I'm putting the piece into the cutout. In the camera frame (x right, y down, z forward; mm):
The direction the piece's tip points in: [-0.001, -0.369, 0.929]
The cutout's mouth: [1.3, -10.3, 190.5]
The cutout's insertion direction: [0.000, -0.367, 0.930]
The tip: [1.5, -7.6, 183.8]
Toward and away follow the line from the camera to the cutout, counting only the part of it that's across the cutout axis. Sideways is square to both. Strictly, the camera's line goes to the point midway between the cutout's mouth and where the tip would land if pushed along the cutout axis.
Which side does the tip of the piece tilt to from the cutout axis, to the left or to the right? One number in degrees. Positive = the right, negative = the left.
0
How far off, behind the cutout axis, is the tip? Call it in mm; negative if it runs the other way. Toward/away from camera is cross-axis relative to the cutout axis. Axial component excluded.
0.0
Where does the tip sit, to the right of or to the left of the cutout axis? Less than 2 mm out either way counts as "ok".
ok
